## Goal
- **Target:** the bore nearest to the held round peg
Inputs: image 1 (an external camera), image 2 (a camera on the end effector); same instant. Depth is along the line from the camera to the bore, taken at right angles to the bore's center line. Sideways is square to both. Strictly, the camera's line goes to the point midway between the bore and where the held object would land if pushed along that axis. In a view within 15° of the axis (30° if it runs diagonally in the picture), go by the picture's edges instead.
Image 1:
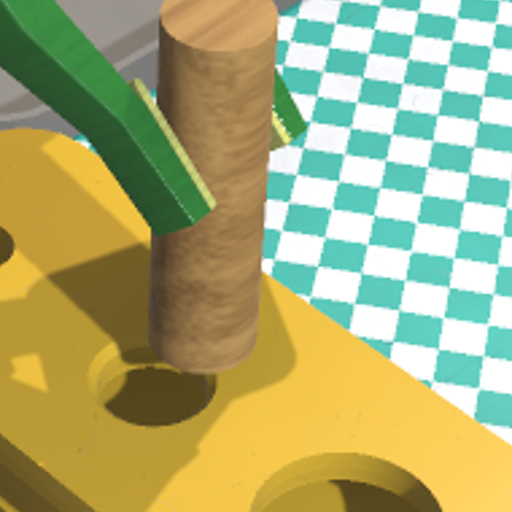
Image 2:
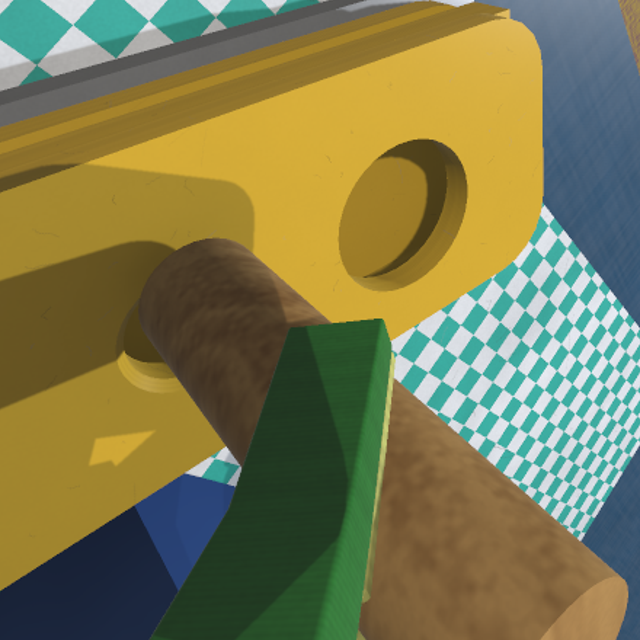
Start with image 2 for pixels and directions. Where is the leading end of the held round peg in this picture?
(203, 295)
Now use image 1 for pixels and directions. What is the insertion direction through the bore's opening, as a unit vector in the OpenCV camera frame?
[-0.05, 0.84, 0.55]
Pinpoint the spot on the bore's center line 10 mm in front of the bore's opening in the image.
(154, 343)
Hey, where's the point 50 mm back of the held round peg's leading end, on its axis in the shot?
(212, 147)
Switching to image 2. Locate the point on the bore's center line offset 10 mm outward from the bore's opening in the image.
(210, 357)
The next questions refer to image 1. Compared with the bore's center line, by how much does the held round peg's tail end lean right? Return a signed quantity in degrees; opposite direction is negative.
0
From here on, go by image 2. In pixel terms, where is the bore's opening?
(188, 331)
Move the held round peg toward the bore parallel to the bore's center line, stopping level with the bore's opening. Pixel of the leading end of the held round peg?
(187, 278)
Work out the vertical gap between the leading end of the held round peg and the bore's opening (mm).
7.1 mm
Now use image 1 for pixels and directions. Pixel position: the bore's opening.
(152, 378)
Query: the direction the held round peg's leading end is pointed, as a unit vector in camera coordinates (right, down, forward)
[-0.05, 0.84, 0.55]
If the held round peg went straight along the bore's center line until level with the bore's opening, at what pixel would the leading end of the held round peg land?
(200, 359)
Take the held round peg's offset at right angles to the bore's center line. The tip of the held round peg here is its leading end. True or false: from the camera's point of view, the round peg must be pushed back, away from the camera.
False
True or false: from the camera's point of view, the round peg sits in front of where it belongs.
False
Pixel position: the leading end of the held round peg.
(202, 334)
